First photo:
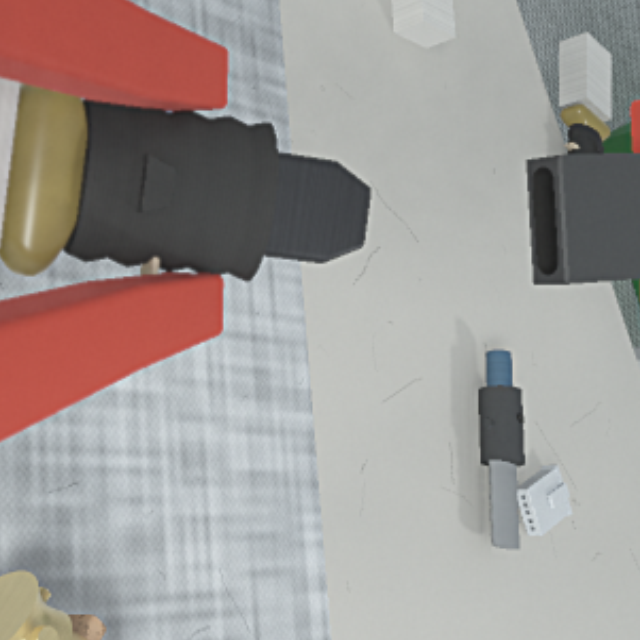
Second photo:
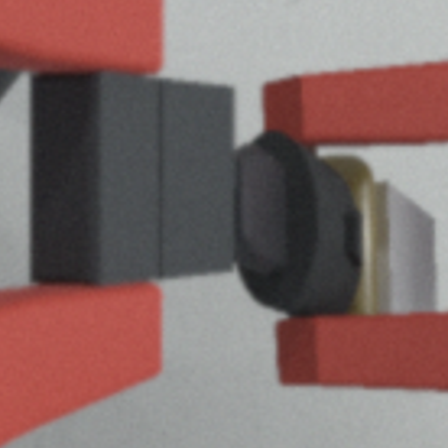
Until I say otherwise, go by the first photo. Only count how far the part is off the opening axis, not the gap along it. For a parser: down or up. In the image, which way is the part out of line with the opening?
up

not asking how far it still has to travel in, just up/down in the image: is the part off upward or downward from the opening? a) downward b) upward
b

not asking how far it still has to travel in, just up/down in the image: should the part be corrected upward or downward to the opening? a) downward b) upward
a

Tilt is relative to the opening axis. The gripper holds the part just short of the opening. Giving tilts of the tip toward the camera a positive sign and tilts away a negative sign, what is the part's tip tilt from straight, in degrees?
+5.5°

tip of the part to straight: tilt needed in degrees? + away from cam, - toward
+5.5°

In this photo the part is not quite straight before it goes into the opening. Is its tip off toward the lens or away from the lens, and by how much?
Toward the lens, 5.5°

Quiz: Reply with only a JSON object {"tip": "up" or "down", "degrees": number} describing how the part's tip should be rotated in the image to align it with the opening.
{"tip": "up", "degrees": 9.7}

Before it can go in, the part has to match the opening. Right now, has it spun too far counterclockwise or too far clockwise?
clockwise

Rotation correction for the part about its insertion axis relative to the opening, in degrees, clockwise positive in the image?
-4.7

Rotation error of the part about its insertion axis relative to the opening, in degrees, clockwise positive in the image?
+4.7

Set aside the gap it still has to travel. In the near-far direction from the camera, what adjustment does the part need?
Move it nearer the camera.

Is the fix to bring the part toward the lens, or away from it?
Toward the lens, 7.3 mm.
